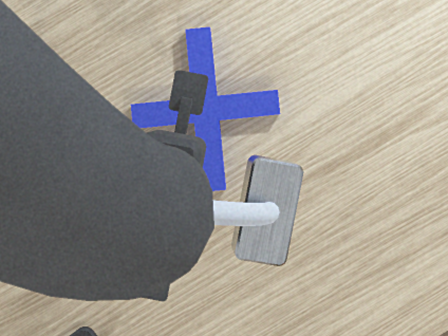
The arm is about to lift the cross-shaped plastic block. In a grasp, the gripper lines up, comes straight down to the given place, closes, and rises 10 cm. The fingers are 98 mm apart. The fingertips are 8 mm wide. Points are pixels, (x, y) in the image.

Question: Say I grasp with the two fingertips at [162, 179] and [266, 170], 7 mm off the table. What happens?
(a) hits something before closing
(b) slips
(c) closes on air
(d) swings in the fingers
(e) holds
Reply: e
